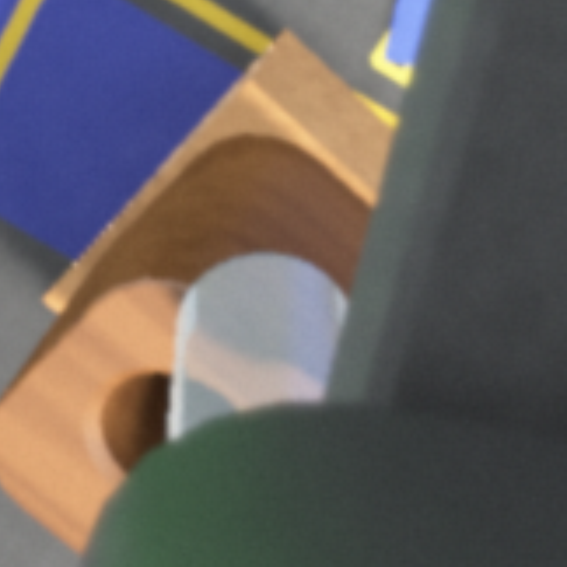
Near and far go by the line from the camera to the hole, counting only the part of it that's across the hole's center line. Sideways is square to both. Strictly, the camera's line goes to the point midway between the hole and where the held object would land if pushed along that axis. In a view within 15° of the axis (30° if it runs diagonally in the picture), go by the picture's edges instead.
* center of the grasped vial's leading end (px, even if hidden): [264, 329]
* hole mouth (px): [173, 448]
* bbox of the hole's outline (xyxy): [95, 379, 252, 513]
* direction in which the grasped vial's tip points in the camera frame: [-0.03, -0.54, 0.84]
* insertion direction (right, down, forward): [0.28, -0.61, 0.74]
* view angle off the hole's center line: 43°
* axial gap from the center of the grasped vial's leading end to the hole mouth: 2.4 mm
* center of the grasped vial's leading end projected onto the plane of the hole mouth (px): [272, 314]
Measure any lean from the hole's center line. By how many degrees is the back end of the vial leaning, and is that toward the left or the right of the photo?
13°, toward the right.
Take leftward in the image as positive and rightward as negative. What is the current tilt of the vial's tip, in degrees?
13°
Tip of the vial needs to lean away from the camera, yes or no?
No
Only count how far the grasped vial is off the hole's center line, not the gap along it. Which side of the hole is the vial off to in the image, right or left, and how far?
Right, 2.0 mm
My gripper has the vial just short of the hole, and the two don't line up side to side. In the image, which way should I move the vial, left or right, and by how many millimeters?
Left, 2.0 mm
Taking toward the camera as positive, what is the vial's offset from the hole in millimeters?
19.6 mm
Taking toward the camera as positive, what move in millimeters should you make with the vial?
-19.6 mm
